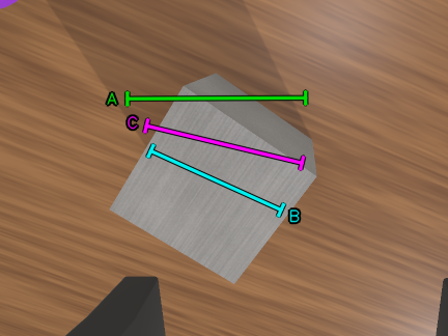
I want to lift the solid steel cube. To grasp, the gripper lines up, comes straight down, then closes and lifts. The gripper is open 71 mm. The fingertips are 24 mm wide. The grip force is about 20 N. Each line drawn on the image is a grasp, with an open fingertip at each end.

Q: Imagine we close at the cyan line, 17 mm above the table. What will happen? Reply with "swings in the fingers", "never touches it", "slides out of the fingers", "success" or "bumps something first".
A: swings in the fingers
